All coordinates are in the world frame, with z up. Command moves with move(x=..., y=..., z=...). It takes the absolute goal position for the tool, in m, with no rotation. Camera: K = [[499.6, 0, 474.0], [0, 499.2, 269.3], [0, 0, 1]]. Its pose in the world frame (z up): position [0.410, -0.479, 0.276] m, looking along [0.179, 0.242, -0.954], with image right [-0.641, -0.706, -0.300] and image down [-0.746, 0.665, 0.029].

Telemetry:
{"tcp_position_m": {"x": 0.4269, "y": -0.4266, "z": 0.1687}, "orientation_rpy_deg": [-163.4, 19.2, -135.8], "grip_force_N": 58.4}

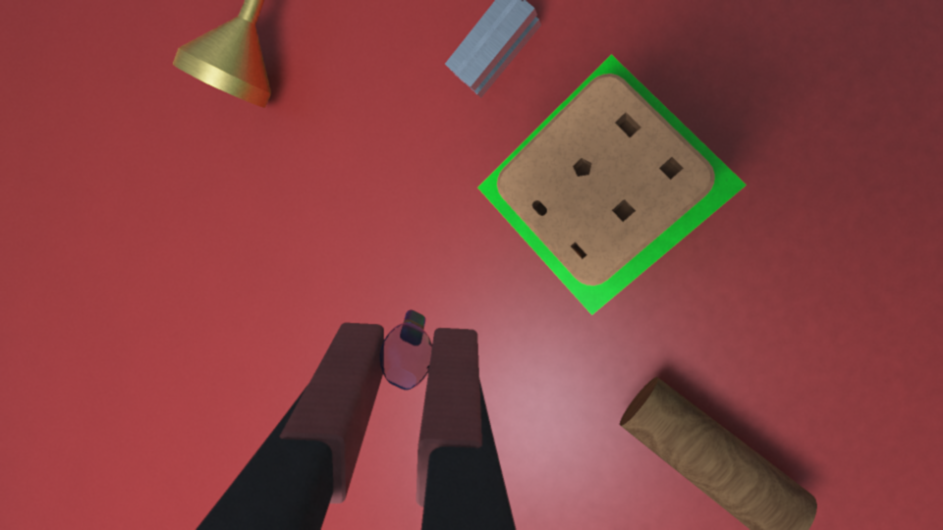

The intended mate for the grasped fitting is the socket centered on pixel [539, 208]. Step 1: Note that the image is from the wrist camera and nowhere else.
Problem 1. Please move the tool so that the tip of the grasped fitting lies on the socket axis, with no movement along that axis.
move(x=0.4355, y=-0.4660, z=0.1687)
